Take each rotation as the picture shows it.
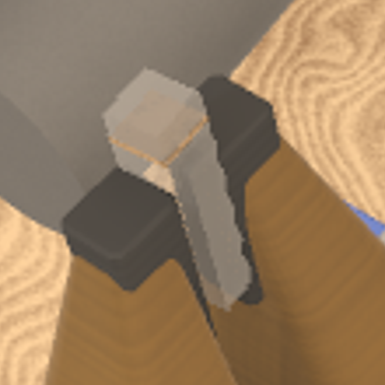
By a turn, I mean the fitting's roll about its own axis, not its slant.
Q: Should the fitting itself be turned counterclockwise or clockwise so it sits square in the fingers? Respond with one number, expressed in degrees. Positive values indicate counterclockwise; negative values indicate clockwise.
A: -5
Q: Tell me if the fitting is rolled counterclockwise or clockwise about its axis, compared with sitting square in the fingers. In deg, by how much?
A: Counterclockwise, 5°
